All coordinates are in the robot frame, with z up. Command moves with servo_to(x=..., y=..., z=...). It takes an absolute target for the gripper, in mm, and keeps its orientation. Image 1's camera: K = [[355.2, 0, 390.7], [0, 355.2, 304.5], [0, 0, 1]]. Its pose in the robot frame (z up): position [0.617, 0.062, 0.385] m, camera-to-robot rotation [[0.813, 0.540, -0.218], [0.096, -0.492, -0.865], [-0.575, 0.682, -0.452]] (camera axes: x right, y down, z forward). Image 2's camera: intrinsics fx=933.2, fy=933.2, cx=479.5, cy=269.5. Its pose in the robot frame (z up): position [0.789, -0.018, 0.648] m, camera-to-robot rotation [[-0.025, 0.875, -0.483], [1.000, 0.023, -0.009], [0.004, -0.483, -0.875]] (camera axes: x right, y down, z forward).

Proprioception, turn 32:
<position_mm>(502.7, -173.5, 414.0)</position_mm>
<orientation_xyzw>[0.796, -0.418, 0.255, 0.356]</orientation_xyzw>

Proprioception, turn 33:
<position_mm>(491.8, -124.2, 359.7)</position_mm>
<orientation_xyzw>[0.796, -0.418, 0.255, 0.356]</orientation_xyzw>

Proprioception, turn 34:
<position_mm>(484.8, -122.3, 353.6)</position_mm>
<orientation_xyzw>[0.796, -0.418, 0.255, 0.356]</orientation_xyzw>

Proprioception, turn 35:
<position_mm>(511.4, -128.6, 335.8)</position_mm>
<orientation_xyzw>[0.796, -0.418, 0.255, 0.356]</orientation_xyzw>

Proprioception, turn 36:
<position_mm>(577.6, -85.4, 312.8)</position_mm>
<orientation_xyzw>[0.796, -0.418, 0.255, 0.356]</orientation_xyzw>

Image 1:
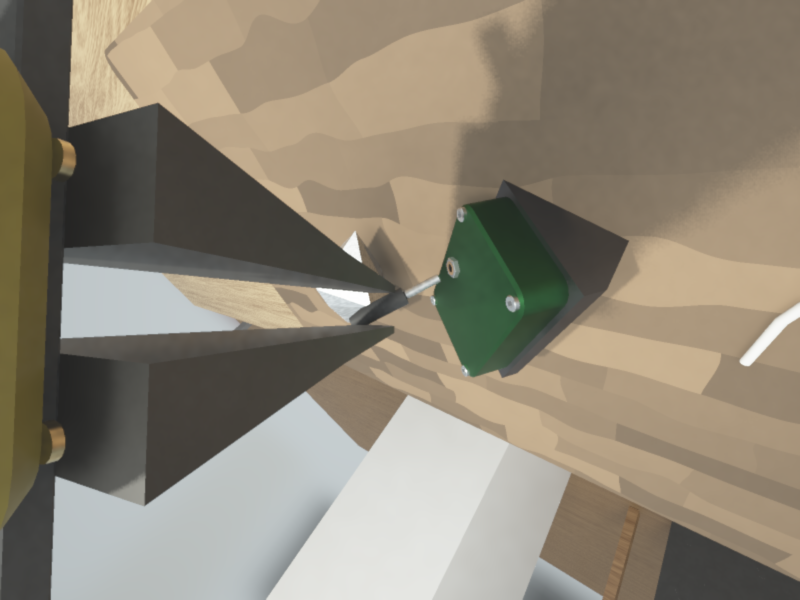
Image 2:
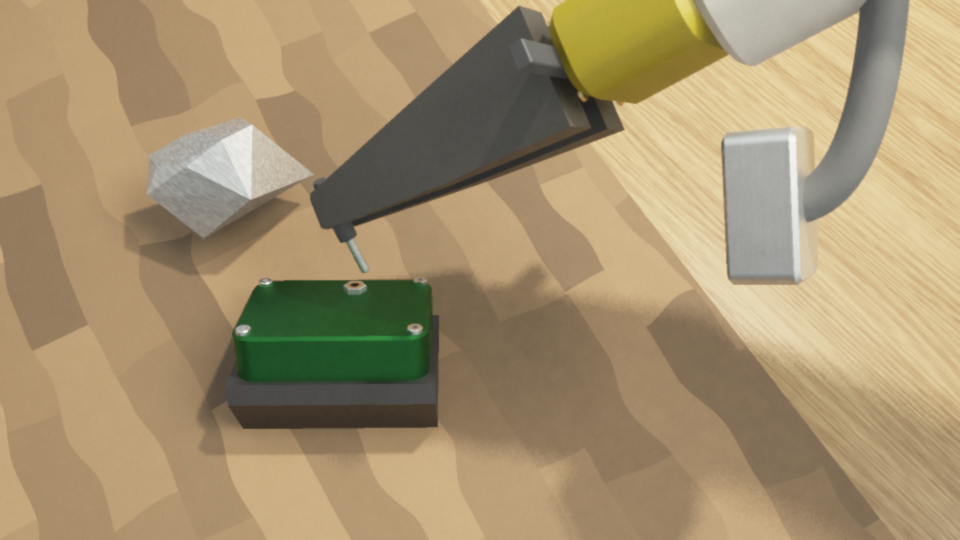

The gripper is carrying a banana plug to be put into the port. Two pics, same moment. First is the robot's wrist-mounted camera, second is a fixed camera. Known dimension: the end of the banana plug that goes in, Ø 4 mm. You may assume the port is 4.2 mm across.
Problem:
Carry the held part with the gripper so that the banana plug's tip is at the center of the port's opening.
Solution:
servo_to(x=577.8, y=-91.8, z=300.1)
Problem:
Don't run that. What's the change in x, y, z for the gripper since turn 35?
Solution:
(66.2, 43.2, -23.0)
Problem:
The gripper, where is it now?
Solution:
(577.6, -85.4, 312.8)
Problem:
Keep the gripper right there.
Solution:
servo_to(x=577.6, y=-85.4, z=312.8)
